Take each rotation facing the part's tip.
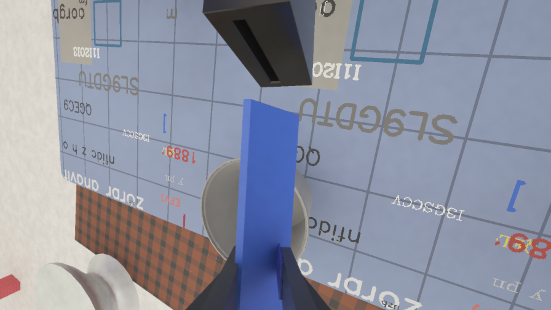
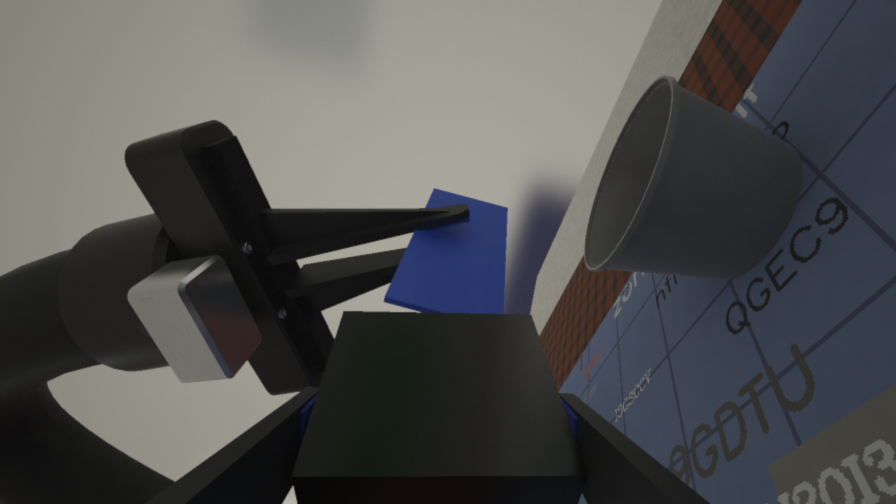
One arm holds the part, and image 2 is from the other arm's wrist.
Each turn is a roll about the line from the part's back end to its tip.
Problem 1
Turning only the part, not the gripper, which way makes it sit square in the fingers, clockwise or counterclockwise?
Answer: Counterclockwise

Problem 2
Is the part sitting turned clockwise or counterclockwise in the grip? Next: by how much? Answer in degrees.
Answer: Clockwise, 27 degrees

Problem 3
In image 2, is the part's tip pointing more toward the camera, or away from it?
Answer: Toward
